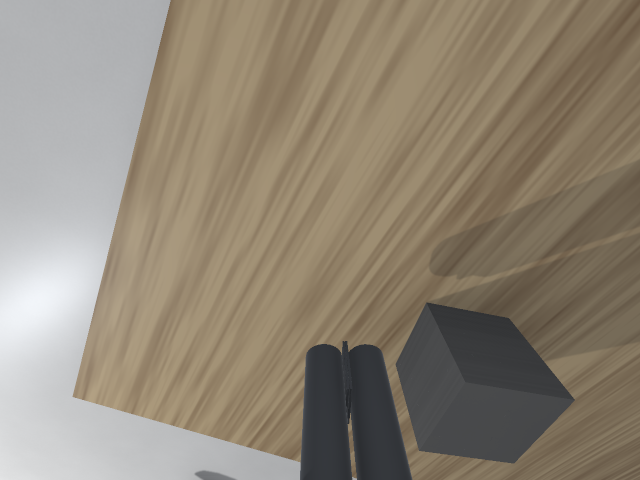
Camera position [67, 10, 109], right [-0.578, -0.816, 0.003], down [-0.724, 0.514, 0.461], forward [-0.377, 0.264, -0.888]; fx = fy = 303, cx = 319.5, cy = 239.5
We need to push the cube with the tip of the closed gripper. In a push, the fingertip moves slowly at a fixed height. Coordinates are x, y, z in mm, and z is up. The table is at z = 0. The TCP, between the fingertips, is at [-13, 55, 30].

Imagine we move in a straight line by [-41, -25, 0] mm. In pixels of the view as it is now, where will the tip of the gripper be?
[452, 390]

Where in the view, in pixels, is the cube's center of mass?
[467, 378]

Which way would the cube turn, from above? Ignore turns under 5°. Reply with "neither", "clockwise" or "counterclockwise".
neither
